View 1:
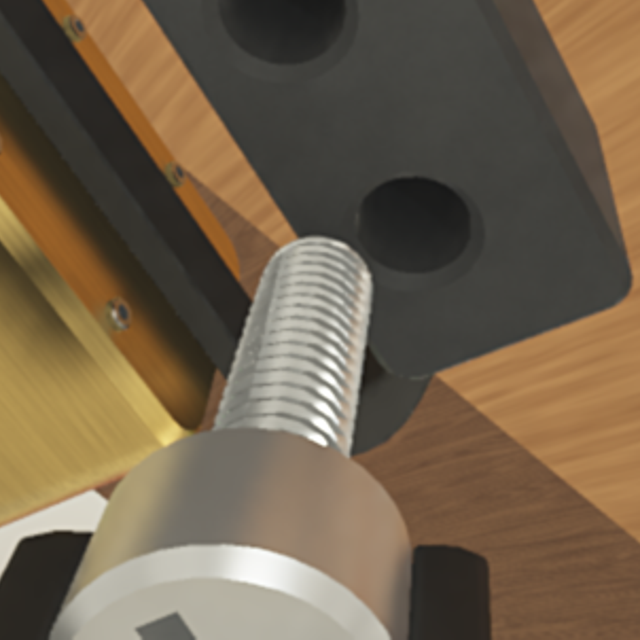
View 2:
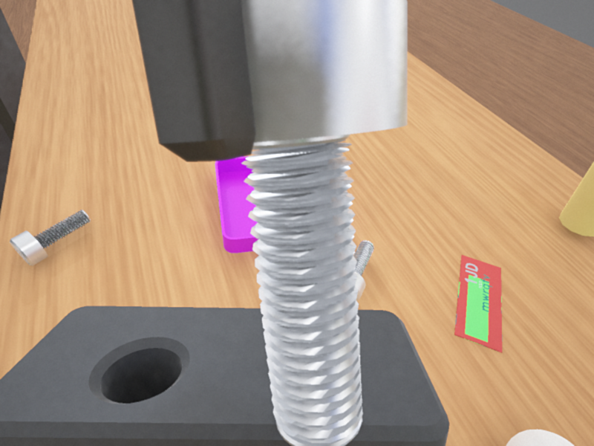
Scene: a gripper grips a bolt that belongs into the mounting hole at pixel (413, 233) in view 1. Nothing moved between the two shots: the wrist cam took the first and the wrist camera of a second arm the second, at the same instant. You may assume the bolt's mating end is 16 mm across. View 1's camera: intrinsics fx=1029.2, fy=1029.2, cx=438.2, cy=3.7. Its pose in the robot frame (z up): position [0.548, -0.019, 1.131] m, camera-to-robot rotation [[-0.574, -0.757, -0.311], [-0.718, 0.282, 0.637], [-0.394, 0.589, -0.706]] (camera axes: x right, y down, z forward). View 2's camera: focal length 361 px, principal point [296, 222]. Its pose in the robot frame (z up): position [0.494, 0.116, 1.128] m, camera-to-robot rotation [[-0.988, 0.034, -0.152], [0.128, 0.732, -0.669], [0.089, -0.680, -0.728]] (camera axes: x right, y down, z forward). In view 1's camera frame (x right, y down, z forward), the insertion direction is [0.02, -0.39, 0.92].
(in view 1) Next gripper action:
Swing the bolt's rear end 7 degrees further from the camera, pivoting on its tip. Shift the bolt 12.5 mm to the right and 8.5 mm nearer to the camera. Then guide it straight in.
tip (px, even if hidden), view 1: [318, 283]
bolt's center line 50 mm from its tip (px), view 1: [253, 563]
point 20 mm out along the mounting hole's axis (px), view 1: [406, 329]
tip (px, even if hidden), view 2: [318, 416]
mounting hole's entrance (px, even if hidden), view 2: [314, 368]
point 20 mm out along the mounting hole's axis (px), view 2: [317, 289]
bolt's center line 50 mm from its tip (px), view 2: [294, 130]
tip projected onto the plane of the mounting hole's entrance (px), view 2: [318, 427]
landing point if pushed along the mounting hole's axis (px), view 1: [320, 270]
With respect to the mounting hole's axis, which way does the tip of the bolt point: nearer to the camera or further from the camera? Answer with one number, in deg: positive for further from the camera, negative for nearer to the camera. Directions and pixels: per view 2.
-3
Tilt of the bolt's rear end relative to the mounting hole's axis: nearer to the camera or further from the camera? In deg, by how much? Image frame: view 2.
further, 3 degrees
